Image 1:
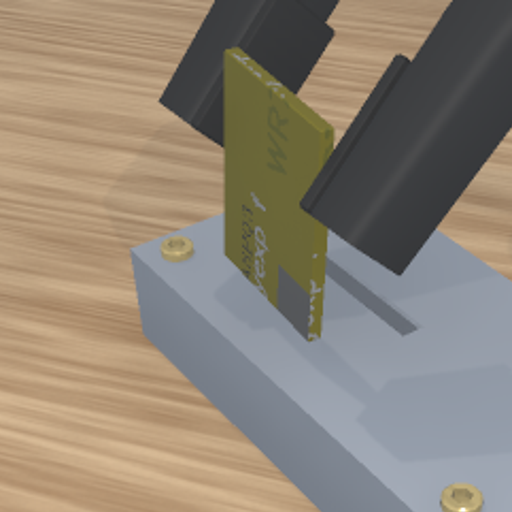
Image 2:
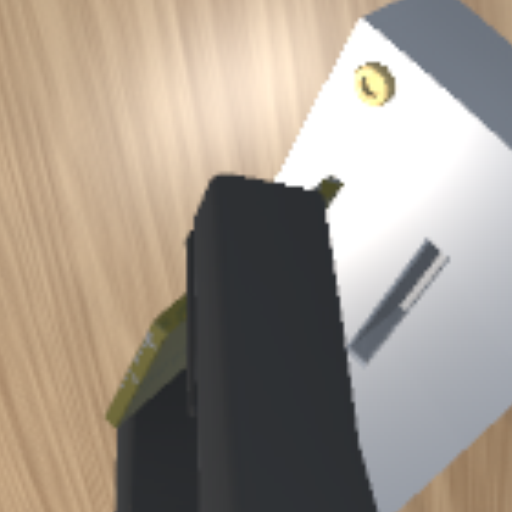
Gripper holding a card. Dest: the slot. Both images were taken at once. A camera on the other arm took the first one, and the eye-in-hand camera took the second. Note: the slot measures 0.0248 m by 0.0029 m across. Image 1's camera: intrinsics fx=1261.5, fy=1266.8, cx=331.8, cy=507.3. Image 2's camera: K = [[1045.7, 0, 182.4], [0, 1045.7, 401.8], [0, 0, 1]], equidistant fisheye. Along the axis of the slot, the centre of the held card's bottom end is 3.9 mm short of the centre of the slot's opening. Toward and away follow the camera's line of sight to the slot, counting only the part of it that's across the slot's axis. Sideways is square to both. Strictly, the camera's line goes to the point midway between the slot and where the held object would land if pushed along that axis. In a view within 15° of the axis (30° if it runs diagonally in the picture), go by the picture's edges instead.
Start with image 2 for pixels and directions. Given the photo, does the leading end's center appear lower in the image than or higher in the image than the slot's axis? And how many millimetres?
Higher, 15 mm

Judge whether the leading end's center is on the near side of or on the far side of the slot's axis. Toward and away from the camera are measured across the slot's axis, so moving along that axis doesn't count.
Far side

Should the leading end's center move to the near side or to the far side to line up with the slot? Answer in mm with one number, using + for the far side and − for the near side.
-1

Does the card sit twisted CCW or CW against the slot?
It sits twisted 3° CW.

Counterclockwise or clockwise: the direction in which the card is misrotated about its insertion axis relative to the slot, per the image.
clockwise

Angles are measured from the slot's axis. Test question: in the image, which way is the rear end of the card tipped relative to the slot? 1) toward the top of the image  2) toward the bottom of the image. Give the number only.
2

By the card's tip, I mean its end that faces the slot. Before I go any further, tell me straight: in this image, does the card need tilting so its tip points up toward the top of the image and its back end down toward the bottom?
No

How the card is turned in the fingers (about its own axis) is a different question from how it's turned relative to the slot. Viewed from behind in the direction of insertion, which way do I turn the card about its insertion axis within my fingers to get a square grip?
Anticlockwise

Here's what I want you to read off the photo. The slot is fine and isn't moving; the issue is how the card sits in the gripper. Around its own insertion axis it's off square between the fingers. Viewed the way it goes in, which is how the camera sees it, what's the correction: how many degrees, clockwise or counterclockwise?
3 degrees counterclockwise
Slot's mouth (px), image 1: (360, 290)
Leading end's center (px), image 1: (270, 295)
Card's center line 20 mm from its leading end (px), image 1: (274, 171)
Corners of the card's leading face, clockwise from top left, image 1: (224, 255), (236, 252), (320, 338), (308, 343)
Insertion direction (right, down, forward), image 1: [0.02, 0.71, 0.70]
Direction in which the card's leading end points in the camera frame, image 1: [-0.06, 0.71, 0.70]
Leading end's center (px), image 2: (302, 233)
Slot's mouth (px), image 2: (393, 307)
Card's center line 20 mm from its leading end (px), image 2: (201, 319)
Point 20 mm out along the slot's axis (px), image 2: (297, 387)
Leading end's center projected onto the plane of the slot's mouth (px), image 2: (320, 220)
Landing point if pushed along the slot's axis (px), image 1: (272, 317)
